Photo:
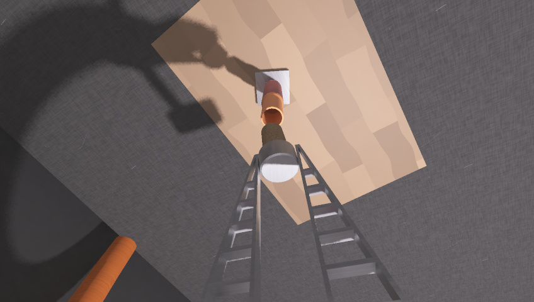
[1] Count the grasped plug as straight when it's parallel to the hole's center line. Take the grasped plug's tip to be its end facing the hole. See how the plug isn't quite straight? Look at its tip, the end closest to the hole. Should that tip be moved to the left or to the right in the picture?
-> Right
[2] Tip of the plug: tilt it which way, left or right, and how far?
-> 8° to the right
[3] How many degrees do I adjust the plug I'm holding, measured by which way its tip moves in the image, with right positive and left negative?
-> 8°
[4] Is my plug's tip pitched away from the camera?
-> No.
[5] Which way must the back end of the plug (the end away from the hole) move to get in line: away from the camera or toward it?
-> Toward it
